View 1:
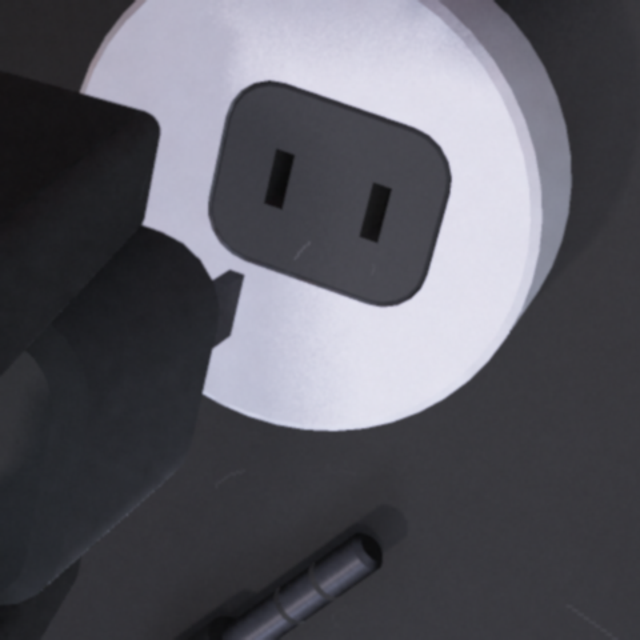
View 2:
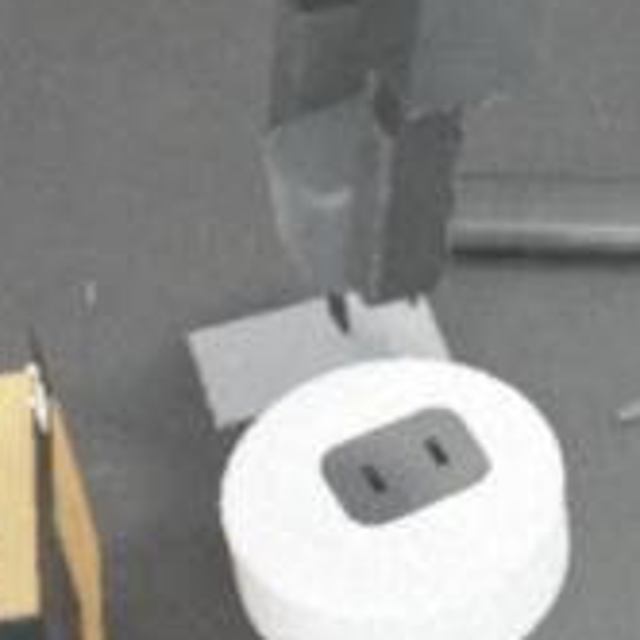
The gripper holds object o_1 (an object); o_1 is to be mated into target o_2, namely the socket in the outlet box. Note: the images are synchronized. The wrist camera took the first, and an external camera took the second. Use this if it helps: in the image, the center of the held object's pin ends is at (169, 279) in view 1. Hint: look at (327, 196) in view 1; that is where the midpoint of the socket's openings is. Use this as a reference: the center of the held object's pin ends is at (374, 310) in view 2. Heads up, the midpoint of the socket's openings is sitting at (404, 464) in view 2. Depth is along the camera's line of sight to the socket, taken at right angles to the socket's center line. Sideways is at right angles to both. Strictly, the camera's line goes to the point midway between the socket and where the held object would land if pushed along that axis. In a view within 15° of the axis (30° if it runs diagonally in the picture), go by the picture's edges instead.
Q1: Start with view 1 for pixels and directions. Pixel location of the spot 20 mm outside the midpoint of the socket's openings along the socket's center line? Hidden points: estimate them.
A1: (263, 235)
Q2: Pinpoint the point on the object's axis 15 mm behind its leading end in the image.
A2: (86, 327)
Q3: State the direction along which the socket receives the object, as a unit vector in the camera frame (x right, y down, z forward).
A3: [0.18, -0.30, 0.94]
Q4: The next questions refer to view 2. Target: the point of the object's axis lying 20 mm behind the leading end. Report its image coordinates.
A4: (360, 228)
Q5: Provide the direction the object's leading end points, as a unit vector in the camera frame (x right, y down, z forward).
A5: [-0.02, 0.68, 0.74]
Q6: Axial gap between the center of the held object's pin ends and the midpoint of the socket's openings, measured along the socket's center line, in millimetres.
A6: 40.9 mm
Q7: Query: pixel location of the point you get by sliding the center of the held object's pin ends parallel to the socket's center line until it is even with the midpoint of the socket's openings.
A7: (398, 463)
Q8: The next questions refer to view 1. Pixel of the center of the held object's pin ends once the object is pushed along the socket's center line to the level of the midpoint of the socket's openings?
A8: (322, 187)
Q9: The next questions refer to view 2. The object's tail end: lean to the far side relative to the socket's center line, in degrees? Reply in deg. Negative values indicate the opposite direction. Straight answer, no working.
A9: +1
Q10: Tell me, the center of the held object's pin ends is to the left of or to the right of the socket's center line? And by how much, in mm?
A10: 1.0 mm left
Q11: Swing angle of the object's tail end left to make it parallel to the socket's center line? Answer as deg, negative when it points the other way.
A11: 0
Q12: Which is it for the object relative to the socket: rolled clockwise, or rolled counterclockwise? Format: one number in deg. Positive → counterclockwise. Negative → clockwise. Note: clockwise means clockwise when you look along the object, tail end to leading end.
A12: 0
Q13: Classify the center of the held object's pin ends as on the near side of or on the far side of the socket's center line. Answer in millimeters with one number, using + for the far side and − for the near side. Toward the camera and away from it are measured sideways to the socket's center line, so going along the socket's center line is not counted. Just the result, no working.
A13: +0.6
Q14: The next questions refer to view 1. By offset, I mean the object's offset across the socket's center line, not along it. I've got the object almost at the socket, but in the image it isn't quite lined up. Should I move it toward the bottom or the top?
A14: bottom
